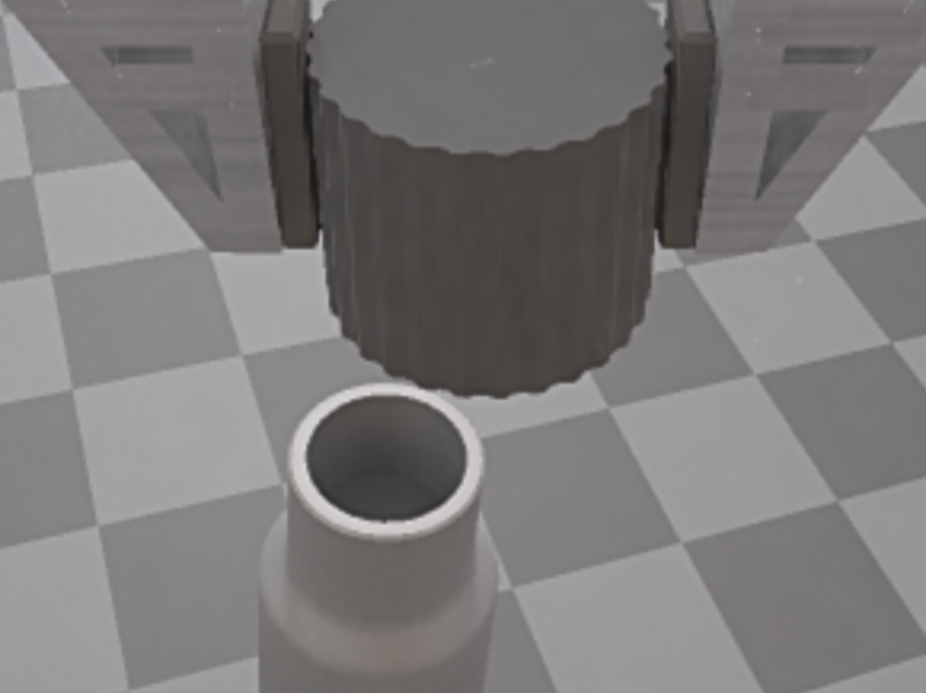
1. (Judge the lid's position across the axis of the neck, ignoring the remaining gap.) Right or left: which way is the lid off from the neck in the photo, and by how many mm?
Right, 6.7 mm
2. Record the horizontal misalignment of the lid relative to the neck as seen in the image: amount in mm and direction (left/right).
6.7 mm right
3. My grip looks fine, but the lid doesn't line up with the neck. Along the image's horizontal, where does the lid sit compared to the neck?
To the right of it.
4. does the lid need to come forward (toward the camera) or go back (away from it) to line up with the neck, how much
back, 3.7 mm
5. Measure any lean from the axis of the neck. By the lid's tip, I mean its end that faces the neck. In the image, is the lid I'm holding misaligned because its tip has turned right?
Yes
